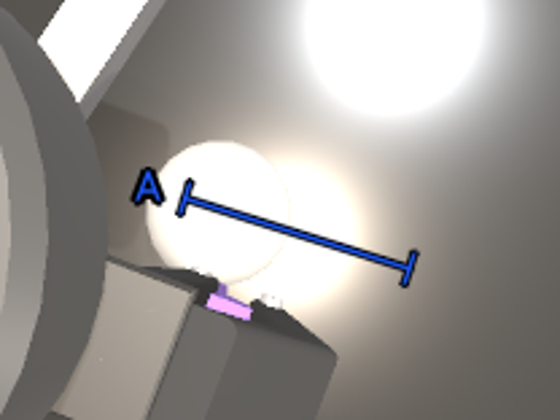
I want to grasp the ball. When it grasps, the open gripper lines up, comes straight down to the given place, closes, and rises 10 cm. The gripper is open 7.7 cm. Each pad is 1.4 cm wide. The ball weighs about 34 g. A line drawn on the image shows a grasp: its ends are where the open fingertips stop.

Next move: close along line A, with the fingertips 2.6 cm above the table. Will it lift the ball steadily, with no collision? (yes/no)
no
